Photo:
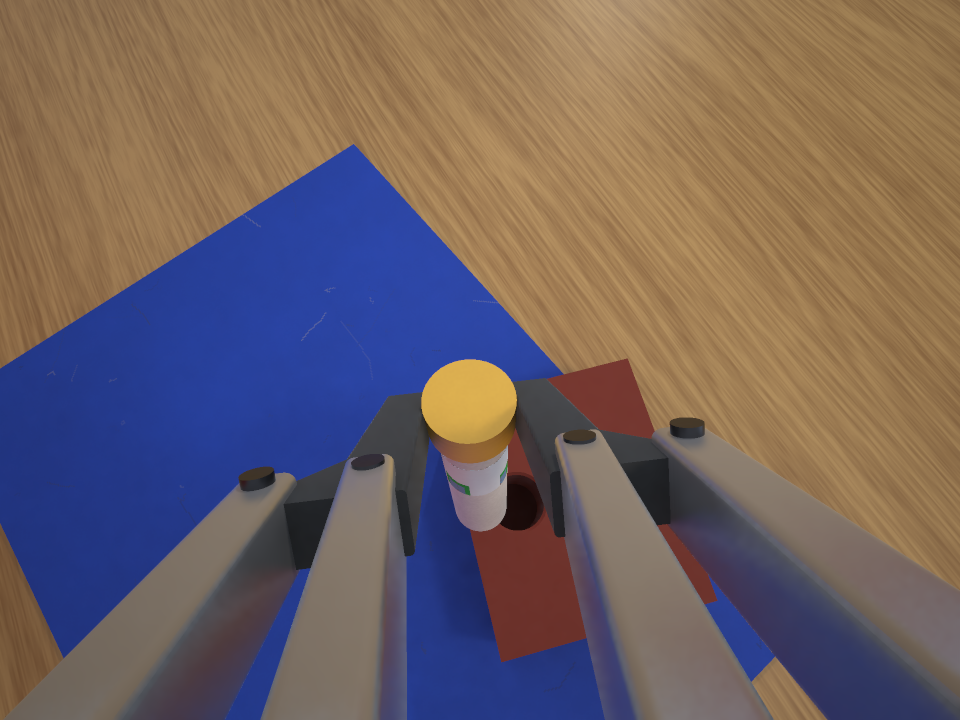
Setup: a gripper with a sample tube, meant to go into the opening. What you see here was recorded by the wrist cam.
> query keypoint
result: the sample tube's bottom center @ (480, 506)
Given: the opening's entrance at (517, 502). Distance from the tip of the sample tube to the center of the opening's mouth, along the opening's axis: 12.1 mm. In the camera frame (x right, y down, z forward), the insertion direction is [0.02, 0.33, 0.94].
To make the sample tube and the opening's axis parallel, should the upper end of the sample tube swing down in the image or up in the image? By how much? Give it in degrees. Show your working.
Bottom at (480, 506)
50 mm back along its center line: (473, 440)
If it were straight, that would be at (476, 492)
The difference has a component of 52.9 px up in the image
At about 4.46 px/mm, that's 52.9 / 4.46 = 11.9 mm
Its upper end leans asin(11.9 / 50) = 14° that way, so its bottom points down in the image
So: down, 14°
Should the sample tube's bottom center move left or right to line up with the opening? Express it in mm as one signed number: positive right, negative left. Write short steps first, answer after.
Bottom at (480, 506), opening at (517, 502)
Gap along the axis ≈ 12.1 mm
Pushed straight in, it lands at (481, 508)
Its miss has a component of 35.6 px left
Scale that way ≈ 2.99 px/mm
Offset = 35.6 / 2.99 = 11.9 mm
So: 11.9
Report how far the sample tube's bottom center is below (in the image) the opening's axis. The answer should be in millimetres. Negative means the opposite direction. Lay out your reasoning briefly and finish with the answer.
Bottom at (480, 506), opening at (517, 502)
Gap along the axis ≈ 12.1 mm
Pushed straight in, it lands at (481, 508)
Its miss has a component of 6.3 px down in the image
Scale that way ≈ 3.1 px/mm
Offset = 6.3 / 3.1 = 2.0 mm
So: 2.0
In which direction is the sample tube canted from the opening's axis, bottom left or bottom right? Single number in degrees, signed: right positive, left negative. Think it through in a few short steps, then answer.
Bottom at (480, 506)
50 mm back along its center line: (473, 440)
If it were straight, that would be at (476, 492)
The difference has a component of 3.0 px left
At about 4.41 px/mm, that's 3.0 / 4.41 = 0.7 mm
Its upper end leans asin(0.7 / 50) = 1° that way, so its bottom points right
So: 1
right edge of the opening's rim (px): (544, 502)
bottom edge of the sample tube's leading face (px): (480, 529)
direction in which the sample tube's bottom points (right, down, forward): [0.04, 0.54, 0.84]
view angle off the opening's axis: 5°
